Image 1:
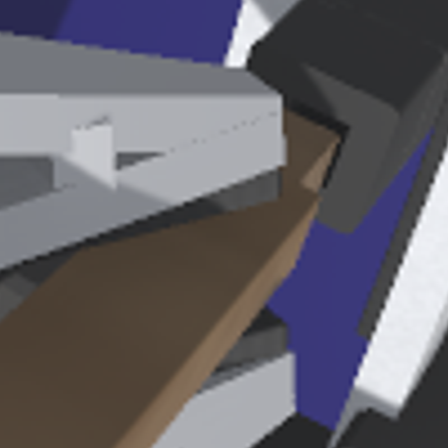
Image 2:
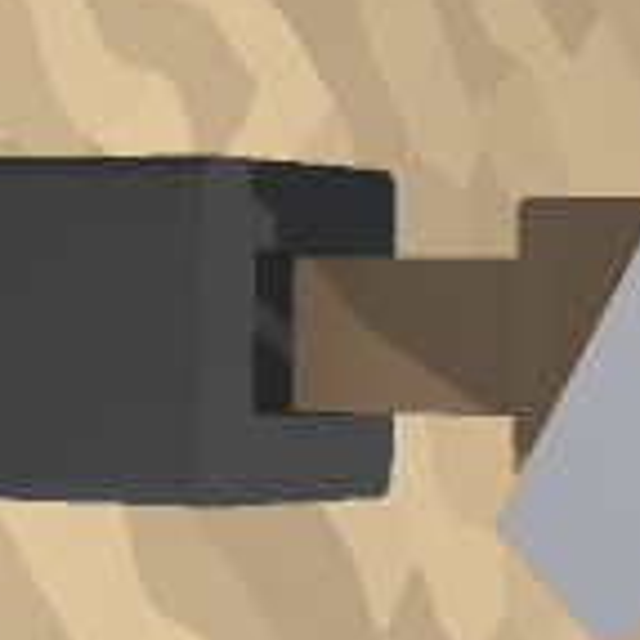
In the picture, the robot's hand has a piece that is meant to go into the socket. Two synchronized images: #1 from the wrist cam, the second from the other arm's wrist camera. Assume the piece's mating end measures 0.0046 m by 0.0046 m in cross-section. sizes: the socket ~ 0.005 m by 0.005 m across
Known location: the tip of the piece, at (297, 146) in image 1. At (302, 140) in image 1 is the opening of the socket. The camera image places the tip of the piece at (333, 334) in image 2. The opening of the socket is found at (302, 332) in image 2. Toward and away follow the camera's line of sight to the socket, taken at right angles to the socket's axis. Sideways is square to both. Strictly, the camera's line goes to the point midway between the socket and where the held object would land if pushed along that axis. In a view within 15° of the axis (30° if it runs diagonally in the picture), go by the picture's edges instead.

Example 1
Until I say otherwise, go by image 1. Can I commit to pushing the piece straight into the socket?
Yes. It's lined up and straight, so slide it straight in.
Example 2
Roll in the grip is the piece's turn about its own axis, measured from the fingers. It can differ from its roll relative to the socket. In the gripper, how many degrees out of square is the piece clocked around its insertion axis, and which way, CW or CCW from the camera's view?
20° CW
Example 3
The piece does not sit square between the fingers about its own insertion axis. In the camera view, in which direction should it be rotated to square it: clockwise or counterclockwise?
Counterclockwise
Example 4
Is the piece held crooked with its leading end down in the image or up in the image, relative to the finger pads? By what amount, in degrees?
0 deg
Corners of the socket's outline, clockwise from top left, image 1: (278, 91), (350, 126), (326, 188), (255, 153)
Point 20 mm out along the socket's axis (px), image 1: (166, 290)
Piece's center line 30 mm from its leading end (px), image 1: (73, 390)
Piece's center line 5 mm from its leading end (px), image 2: (476, 337)
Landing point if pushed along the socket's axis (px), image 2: (303, 334)
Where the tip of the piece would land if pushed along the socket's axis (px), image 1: (303, 139)
